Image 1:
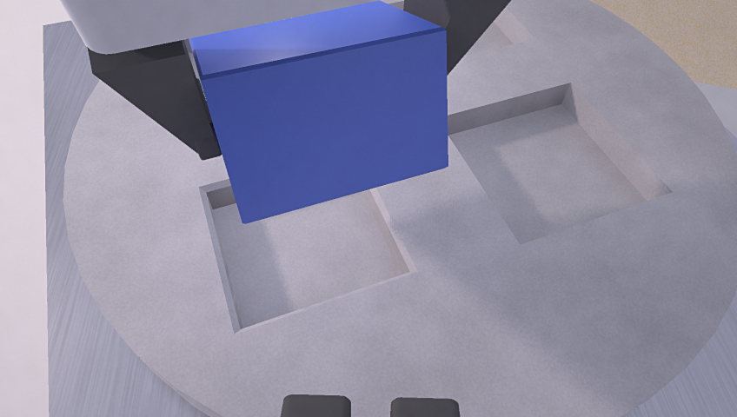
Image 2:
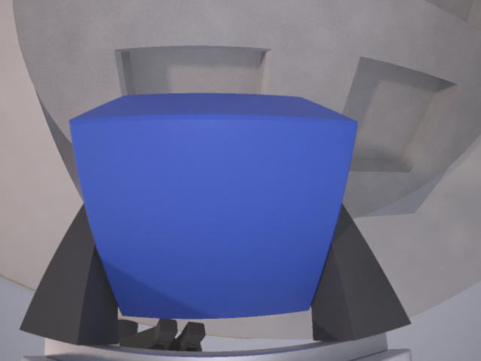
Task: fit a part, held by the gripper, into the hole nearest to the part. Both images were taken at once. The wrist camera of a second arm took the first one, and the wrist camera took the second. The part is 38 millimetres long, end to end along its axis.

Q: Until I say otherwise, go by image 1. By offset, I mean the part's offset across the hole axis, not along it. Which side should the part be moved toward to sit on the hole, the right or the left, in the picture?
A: left

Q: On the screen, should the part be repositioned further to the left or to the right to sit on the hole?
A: It should be repositioned further to the left.

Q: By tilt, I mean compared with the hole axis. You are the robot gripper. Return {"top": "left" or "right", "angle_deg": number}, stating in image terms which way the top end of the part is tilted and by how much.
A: {"top": "left", "angle_deg": 3}

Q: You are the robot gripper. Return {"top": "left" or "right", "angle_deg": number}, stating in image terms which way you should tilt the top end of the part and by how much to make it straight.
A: {"top": "right", "angle_deg": 3}

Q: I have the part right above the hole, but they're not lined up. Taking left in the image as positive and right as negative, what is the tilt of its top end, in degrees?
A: 3°

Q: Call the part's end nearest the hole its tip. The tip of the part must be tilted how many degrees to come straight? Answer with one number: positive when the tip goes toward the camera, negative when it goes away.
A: -21°

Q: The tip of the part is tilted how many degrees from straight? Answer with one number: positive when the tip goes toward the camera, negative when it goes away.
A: +21°

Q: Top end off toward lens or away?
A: away
